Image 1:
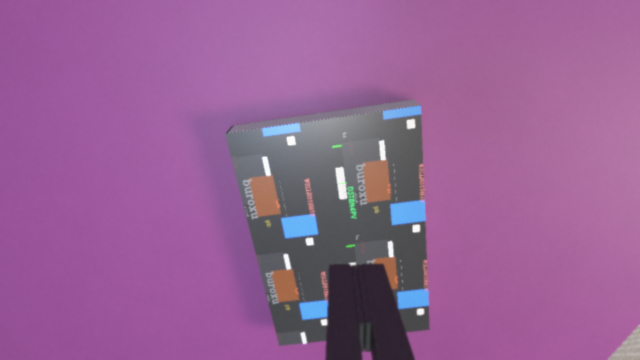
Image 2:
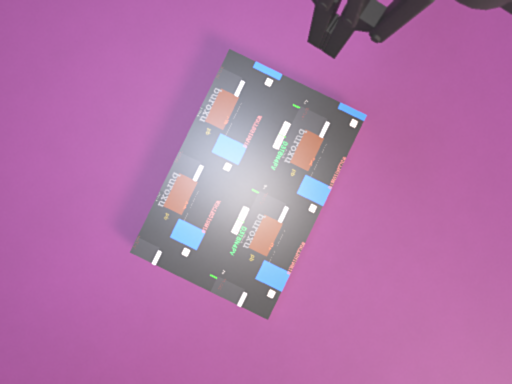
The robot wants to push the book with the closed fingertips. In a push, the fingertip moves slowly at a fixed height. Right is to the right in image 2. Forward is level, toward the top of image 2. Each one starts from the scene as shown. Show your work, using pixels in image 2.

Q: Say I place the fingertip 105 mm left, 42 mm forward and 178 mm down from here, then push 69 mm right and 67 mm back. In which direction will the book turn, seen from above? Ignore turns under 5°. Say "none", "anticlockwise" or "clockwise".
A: Center of mass: [248, 184]
Path: [192, 64] to [261, 131]
Looking along the push, its line passes 46 mm left of the center of mass.
Pushing on the left turns it clockwise.
Answer: clockwise

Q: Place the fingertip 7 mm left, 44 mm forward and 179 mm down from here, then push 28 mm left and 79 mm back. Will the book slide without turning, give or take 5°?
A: Center of mass: [248, 184]
Path: [290, 63] to [262, 141]
Looking along the push, its line passes 1 mm right of the center of mass.
That leaves almost no lever to turn it.
Answer: Yes.

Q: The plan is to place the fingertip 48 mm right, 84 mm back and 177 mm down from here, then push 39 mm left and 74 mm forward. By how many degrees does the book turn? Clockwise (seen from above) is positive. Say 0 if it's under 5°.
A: Center of mass: [248, 184]
Path: [345, 190] to [306, 116]
Looking along the push, its line passes 82 mm right of the center of mass.
Pushing on the right turns it counterclockwise.
Answer: -26

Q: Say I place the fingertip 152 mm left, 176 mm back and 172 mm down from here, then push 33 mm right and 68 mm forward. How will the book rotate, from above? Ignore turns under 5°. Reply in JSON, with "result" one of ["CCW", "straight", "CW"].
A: Center of mass: [248, 184]
Path: [141, 286] to [175, 215]
Looking along the push, its line passes 50 mm left of the center of mass.
Pushing on the left turns it clockwise.
Answer: {"result": "CW"}

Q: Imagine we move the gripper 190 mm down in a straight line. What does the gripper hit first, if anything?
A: Path of the gripper's tip: [325, 42] to [296, 109]
Height above the table: 186 mm to -4 mm
After 163 mm, a finger hits the book at [303, 99].
Answer: The book
